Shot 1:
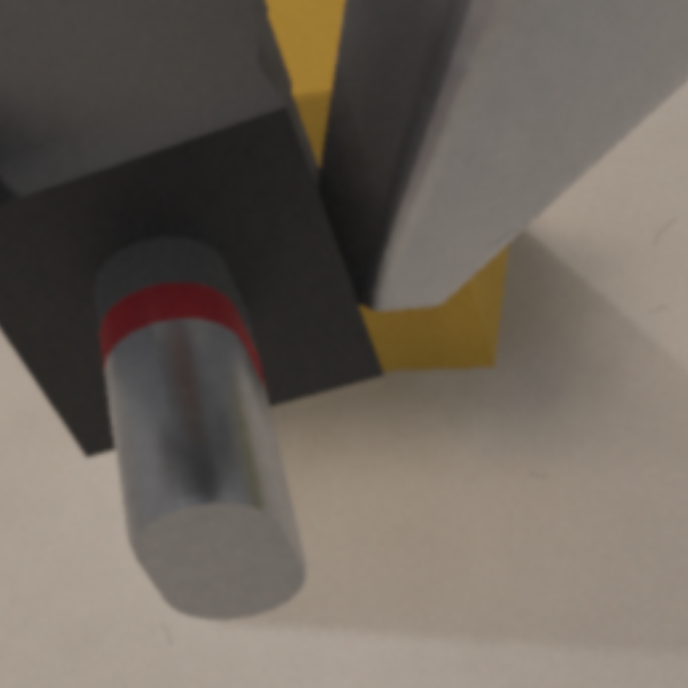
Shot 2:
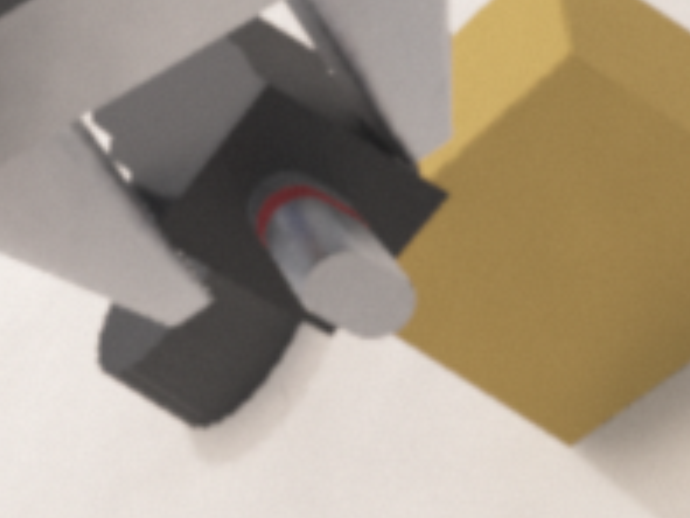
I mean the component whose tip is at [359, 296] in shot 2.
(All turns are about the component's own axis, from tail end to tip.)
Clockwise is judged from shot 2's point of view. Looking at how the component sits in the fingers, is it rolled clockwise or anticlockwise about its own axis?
Anticlockwise
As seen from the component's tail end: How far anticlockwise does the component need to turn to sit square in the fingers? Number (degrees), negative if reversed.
22
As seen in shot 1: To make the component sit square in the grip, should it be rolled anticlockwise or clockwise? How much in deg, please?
22 degrees clockwise
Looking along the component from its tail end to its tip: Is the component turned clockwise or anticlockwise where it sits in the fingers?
Clockwise
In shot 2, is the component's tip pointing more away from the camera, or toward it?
Toward
